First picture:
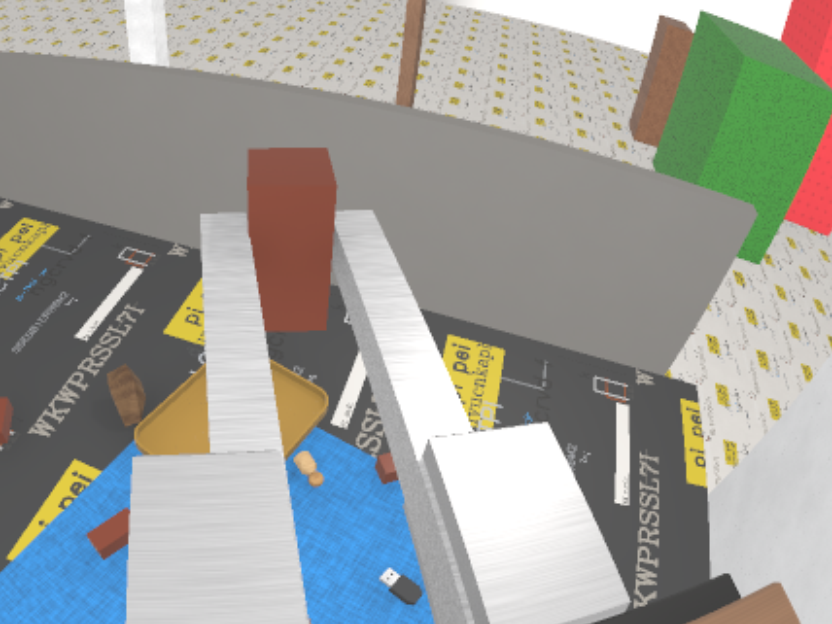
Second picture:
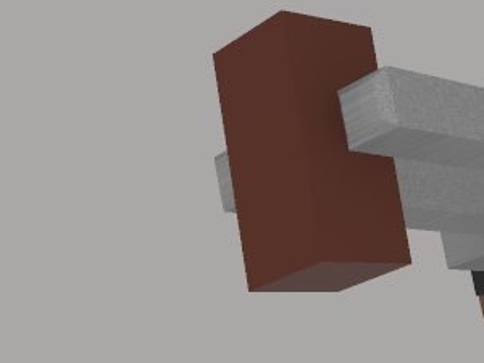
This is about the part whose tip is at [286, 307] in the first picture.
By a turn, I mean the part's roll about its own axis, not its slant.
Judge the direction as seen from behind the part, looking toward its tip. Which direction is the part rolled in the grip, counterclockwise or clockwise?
clockwise
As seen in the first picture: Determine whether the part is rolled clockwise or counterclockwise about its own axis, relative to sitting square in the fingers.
clockwise
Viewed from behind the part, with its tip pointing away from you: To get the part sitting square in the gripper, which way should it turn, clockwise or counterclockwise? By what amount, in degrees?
counterclockwise, 5°
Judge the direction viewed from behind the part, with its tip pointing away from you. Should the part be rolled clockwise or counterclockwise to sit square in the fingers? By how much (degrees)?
counterclockwise, 5°
